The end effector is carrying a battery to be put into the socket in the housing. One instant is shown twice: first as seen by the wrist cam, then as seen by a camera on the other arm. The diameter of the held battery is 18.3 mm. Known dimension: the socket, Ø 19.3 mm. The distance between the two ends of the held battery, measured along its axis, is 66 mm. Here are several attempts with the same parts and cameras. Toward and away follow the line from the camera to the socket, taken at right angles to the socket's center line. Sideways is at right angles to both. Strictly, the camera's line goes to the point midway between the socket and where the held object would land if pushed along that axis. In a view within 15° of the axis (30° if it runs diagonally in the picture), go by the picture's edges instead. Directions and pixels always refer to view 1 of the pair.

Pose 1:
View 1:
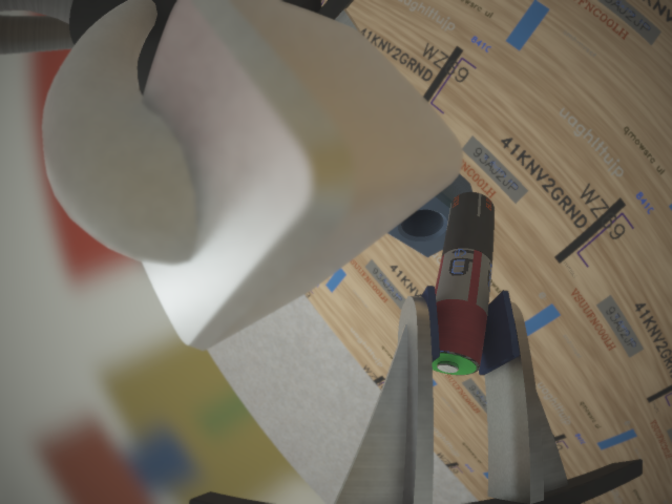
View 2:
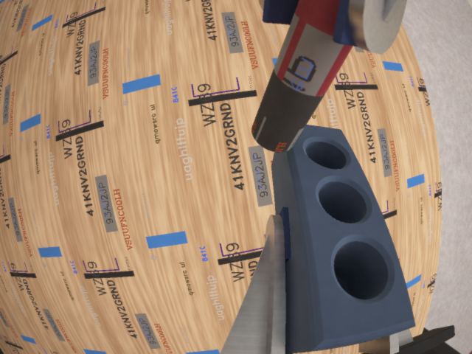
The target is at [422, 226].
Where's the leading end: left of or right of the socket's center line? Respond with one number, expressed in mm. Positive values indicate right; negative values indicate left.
22.3
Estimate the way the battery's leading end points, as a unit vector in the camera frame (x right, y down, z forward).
[0.35, -0.76, 0.55]

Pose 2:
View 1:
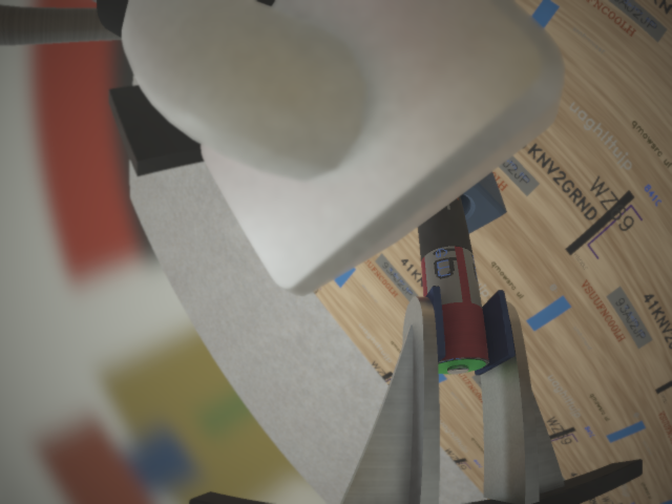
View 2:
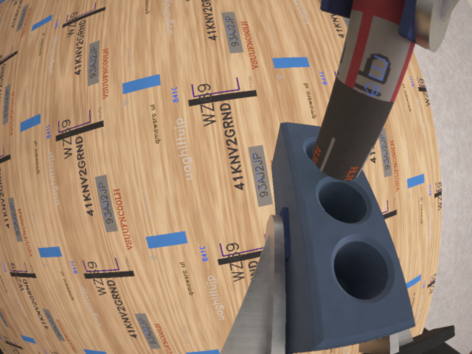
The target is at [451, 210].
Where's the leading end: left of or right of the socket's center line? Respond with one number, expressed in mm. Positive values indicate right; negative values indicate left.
-4.7
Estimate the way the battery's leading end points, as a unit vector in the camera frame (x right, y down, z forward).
[0.08, -0.82, 0.57]
